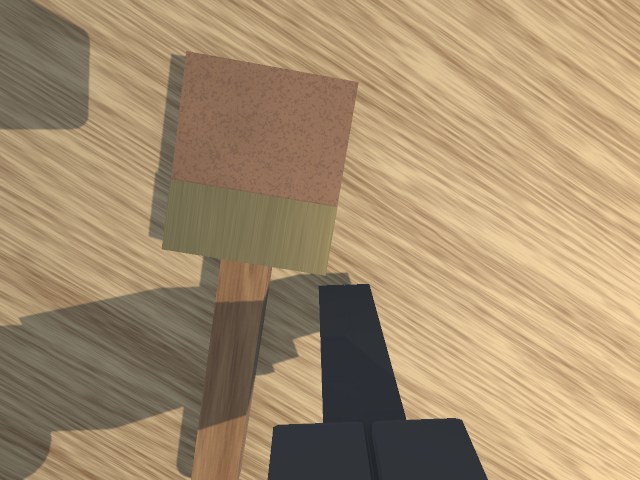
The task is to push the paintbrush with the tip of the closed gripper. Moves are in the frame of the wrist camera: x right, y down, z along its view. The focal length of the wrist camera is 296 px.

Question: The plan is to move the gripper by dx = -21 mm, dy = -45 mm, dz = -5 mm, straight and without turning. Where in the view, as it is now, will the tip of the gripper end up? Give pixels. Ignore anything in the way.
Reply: (291, 189)

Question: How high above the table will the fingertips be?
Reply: 5 mm

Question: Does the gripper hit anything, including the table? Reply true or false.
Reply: true
